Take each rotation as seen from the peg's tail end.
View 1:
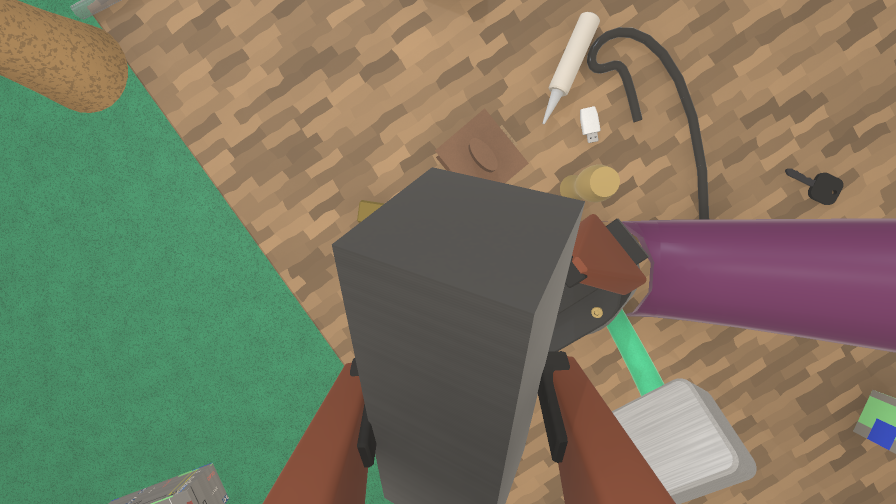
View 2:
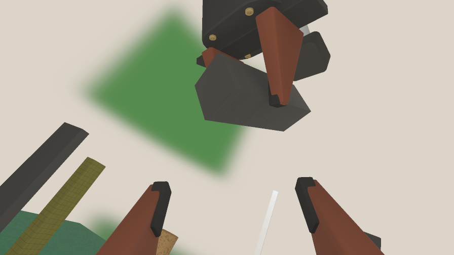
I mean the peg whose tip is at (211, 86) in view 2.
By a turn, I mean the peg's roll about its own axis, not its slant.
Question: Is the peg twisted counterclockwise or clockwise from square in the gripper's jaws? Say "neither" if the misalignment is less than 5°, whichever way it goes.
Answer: Clockwise
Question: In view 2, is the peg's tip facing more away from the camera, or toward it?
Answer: Toward
